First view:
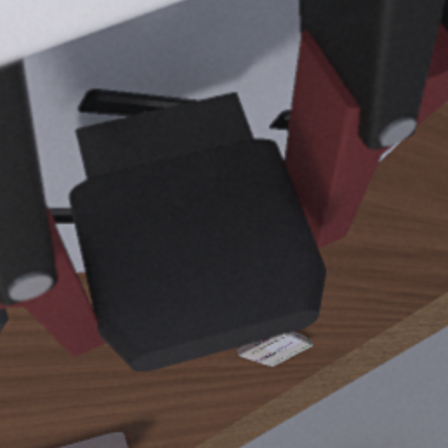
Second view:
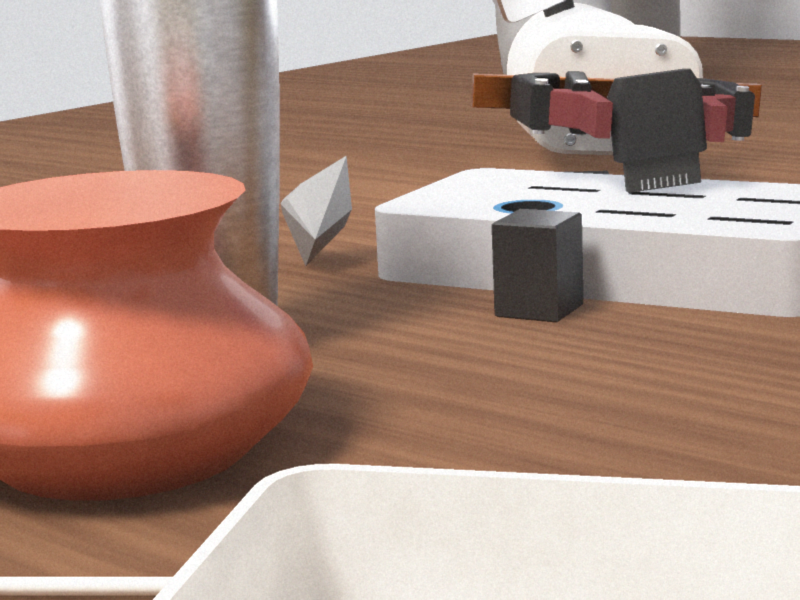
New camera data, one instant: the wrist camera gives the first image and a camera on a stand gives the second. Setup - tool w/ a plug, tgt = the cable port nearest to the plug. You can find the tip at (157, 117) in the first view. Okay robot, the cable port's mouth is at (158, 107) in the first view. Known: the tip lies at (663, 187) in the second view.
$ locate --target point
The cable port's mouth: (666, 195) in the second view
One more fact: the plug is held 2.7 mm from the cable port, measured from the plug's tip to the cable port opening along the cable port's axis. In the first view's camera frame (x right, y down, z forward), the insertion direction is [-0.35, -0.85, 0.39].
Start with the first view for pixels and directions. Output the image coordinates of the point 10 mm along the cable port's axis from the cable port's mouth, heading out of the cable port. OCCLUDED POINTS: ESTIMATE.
(178, 155)
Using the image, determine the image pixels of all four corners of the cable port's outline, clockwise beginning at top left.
(90, 90), (230, 105), (216, 122), (78, 110)
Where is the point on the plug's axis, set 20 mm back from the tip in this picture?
(189, 219)
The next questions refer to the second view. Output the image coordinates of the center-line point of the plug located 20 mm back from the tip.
(658, 131)
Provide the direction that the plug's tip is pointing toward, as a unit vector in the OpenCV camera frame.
[0.13, 0.97, 0.22]
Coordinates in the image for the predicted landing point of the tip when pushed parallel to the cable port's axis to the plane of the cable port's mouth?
(663, 194)
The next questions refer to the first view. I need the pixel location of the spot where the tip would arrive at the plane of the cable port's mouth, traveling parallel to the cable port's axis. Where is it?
(152, 104)
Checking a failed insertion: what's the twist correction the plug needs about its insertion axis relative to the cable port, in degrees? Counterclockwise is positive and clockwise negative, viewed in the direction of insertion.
-33°
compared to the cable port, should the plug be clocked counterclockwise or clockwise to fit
clockwise
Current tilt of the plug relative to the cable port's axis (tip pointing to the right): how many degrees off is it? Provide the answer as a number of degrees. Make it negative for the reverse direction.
4
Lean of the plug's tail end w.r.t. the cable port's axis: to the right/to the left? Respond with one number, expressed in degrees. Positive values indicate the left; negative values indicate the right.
4
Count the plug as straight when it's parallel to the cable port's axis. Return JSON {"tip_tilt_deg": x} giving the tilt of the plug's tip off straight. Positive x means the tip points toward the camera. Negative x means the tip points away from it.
{"tip_tilt_deg": -4}
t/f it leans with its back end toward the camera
true
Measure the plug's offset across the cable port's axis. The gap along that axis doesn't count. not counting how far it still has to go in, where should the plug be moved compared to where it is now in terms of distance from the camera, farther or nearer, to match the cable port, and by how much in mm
farther, 1.4 mm
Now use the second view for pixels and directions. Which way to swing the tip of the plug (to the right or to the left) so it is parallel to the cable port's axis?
left
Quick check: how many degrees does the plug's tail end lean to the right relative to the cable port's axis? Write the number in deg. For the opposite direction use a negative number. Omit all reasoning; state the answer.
-5
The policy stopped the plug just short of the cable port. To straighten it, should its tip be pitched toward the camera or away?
Its tip should be pitched away from the camera.
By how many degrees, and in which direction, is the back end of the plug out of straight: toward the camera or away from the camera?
2°, away from the camera
